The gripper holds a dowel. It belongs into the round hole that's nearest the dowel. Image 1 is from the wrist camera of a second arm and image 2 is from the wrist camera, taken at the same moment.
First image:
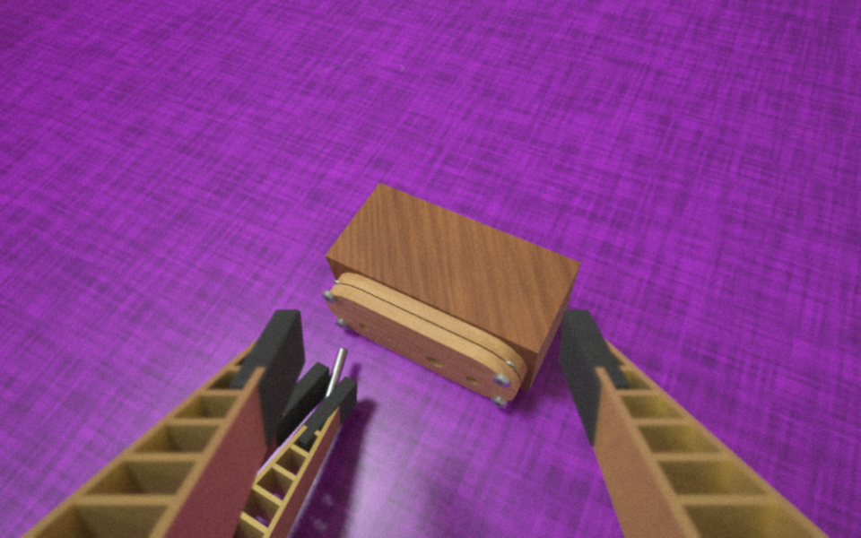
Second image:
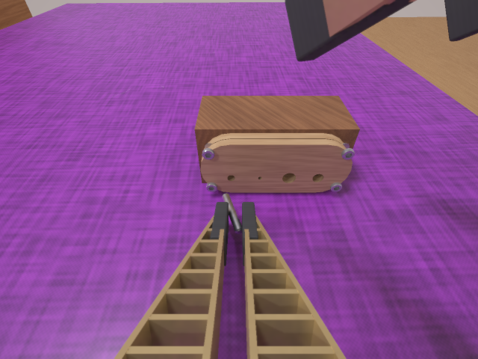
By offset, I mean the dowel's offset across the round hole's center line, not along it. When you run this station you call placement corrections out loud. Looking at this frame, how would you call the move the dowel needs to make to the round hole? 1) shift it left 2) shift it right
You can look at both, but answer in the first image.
2

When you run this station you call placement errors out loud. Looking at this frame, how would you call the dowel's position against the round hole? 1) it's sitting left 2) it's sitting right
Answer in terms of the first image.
1

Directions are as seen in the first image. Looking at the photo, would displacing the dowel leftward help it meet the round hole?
No

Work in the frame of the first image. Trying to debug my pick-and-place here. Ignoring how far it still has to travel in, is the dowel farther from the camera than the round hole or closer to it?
Farther

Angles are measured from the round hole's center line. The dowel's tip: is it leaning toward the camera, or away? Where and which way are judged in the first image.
away

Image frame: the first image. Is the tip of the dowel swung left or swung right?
It's swung left.
